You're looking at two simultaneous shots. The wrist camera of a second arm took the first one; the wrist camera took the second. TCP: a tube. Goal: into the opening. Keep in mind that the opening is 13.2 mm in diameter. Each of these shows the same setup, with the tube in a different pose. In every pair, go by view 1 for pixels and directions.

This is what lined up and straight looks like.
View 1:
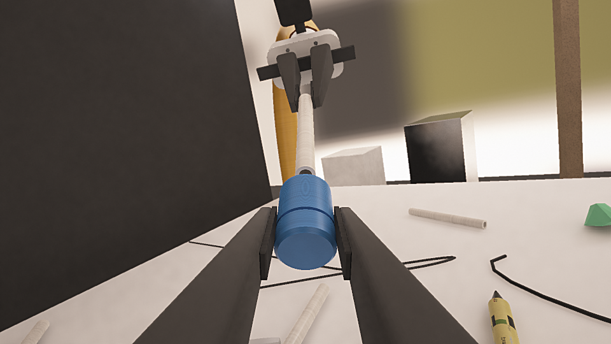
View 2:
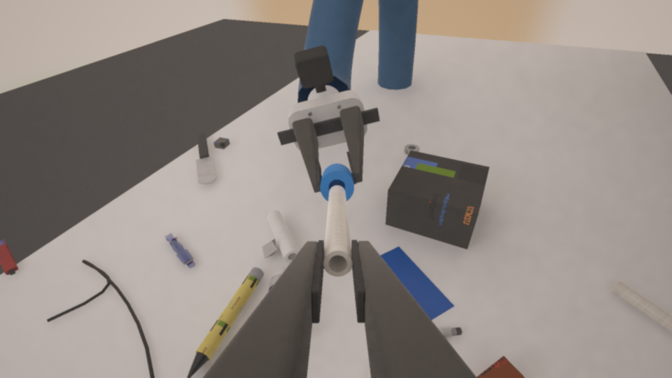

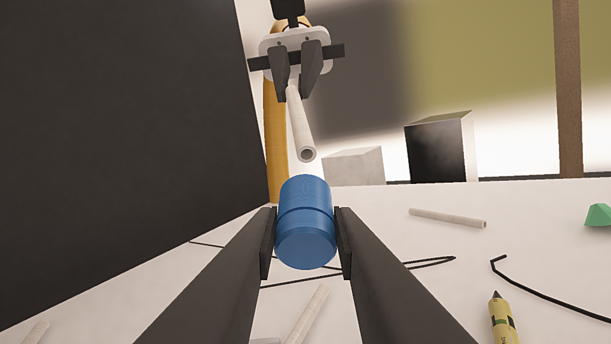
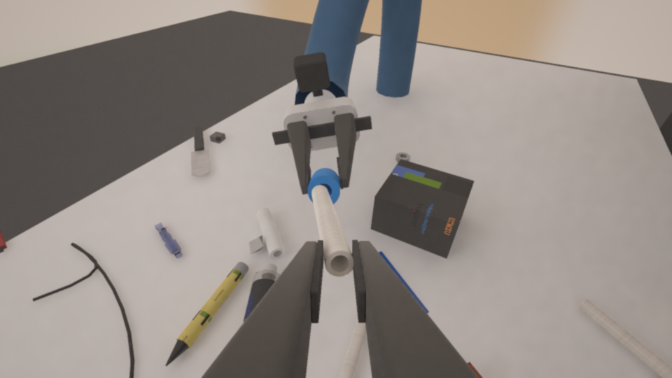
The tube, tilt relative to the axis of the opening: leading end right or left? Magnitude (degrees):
7 deg right
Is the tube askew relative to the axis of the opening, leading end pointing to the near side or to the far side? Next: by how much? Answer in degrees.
1 deg to the near side
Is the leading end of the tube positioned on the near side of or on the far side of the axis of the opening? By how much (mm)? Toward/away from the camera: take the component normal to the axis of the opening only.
6.4 mm to the near side
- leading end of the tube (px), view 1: (306, 154)
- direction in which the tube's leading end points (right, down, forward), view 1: [0.12, 0.55, -0.83]

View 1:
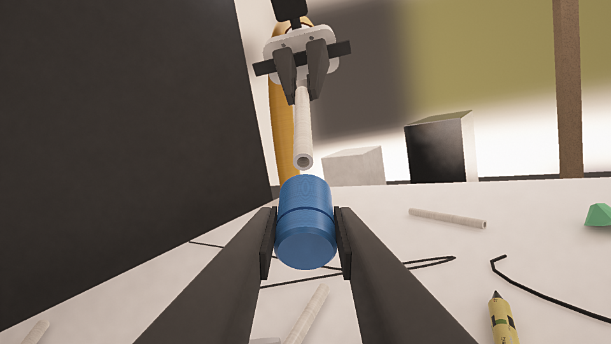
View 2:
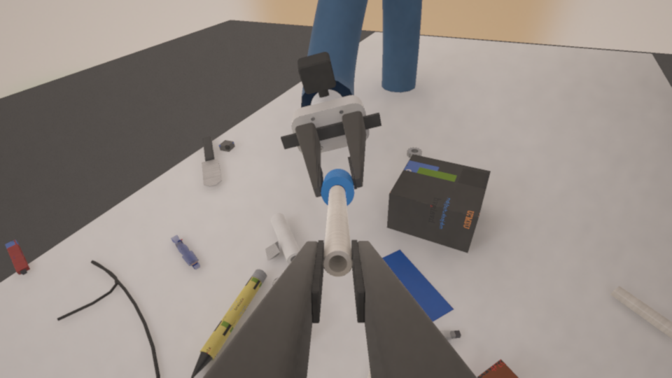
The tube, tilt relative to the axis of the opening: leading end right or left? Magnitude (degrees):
1 deg right
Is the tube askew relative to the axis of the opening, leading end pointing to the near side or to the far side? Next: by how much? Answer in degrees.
0 deg
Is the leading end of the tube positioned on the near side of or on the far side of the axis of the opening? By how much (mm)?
5.4 mm to the near side
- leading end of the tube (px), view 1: (303, 162)
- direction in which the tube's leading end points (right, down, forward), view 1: [0.02, 0.57, -0.82]

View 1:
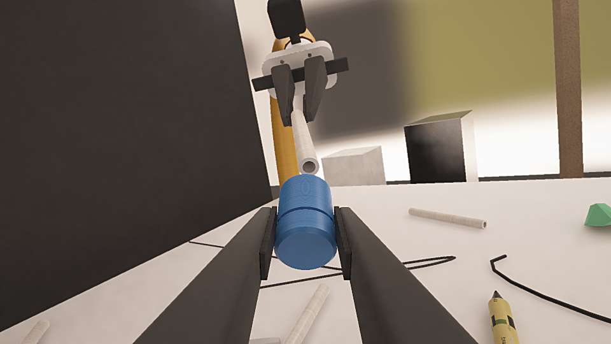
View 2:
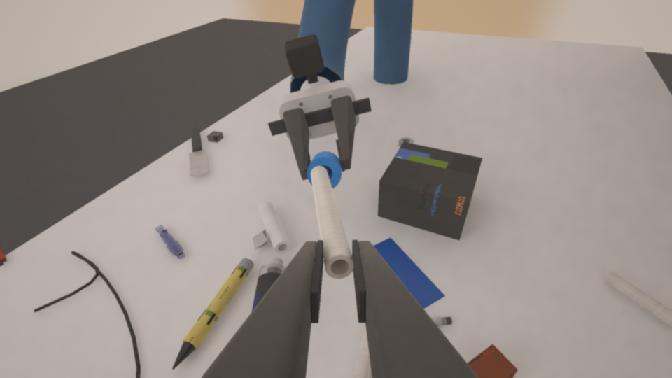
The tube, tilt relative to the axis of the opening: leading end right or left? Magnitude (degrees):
5 deg right
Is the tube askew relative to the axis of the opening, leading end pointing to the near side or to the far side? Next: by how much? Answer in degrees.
10 deg to the near side
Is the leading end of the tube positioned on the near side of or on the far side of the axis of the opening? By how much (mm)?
4.4 mm to the near side
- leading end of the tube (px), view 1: (309, 167)
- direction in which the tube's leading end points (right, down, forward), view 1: [0.08, 0.42, -0.90]

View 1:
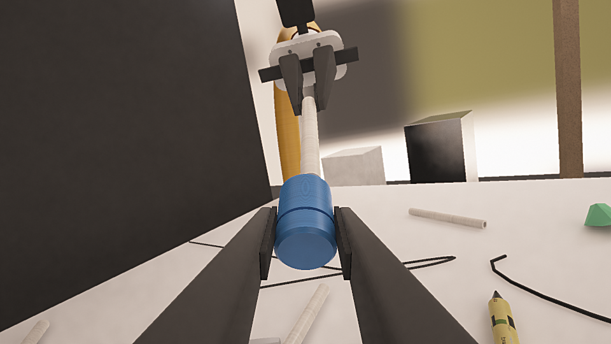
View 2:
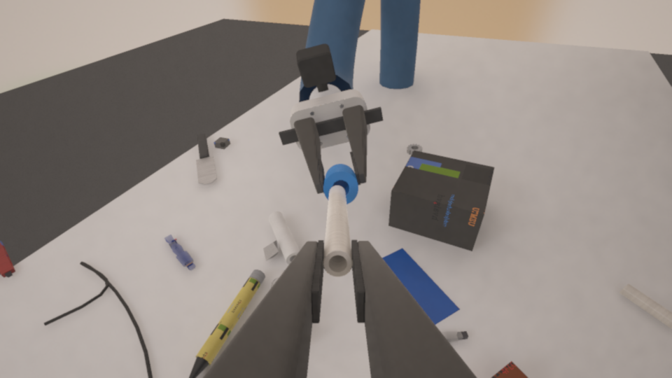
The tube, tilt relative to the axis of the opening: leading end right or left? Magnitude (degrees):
0 deg
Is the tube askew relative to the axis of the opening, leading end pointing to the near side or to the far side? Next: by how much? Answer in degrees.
0 deg
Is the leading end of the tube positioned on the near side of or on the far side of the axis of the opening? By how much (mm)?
0.1 mm to the far side
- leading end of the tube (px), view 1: (310, 181)
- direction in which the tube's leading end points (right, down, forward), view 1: [0.00, 0.57, -0.82]
